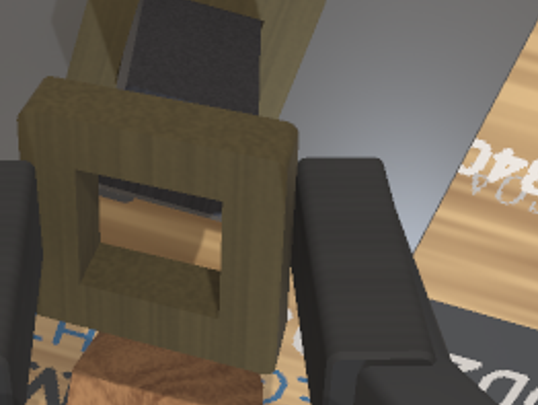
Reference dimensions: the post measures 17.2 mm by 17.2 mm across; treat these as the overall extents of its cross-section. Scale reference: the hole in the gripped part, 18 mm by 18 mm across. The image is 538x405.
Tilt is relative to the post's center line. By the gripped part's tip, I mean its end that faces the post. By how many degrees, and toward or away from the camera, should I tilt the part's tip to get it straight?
1.7 degrees, toward the camera.
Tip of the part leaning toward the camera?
No
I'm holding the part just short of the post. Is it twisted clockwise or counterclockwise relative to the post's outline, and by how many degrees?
Counterclockwise, 15.3 degrees.
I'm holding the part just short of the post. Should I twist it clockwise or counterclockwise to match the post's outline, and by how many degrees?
Clockwise, 15.3 degrees.
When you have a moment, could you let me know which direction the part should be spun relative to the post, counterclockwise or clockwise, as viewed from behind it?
Clockwise
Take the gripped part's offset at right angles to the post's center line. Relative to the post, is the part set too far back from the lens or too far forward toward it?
Too far back from the lens, 3.7 mm.
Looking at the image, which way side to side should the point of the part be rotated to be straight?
Left
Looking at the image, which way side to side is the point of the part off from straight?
Right
